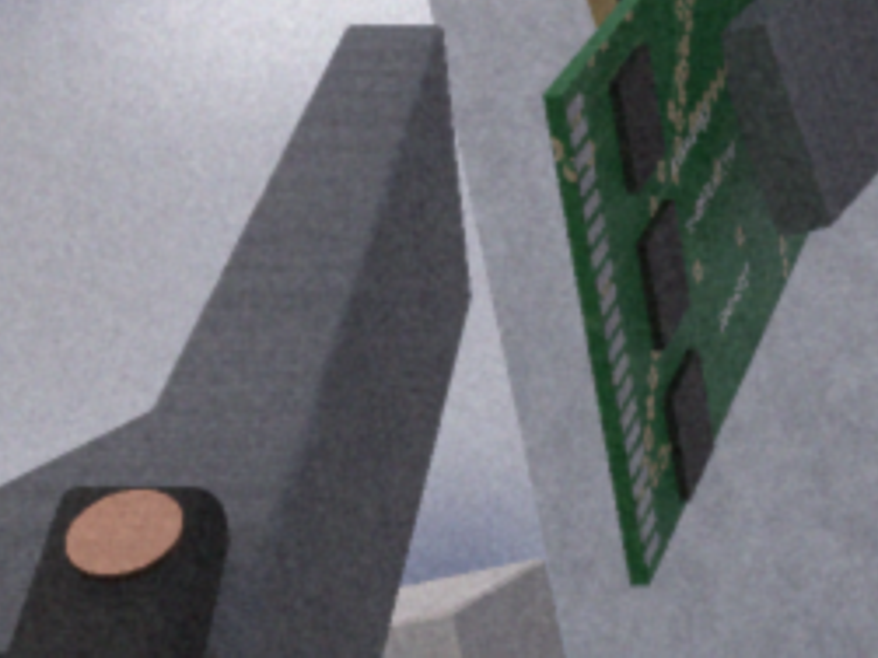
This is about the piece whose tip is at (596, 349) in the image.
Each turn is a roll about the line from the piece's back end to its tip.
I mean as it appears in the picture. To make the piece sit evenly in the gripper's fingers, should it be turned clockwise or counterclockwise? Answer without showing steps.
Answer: counterclockwise
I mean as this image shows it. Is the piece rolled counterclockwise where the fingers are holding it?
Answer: no
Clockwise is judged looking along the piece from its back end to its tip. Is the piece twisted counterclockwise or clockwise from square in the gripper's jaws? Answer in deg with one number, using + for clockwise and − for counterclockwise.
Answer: -12
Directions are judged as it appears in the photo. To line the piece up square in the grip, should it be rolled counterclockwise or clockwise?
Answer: counterclockwise
